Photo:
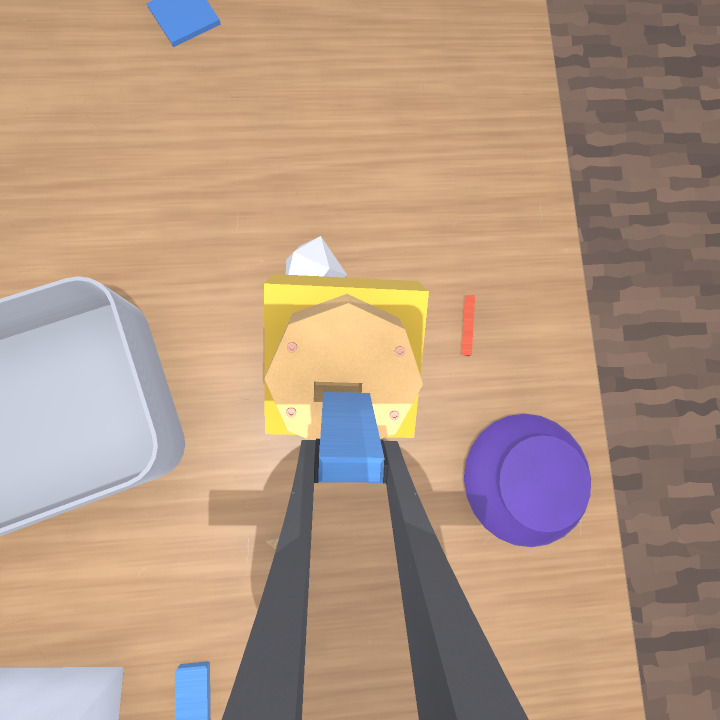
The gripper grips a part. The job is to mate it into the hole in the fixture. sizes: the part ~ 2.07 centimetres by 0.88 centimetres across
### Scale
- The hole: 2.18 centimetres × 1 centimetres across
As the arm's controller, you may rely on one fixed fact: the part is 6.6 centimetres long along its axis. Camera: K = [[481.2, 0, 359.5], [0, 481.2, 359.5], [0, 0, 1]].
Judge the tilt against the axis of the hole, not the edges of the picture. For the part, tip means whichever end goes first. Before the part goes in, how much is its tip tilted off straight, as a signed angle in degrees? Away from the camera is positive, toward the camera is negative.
+3°
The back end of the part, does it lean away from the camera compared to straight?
No
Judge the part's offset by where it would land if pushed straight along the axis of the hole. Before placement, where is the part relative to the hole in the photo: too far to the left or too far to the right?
It's too far to the right.
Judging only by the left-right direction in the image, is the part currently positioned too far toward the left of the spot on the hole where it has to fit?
No
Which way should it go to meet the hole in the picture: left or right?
Left
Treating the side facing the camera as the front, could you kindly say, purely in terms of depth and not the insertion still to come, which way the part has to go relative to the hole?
Toward the front
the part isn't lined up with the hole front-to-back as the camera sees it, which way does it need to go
forward, toward the camera
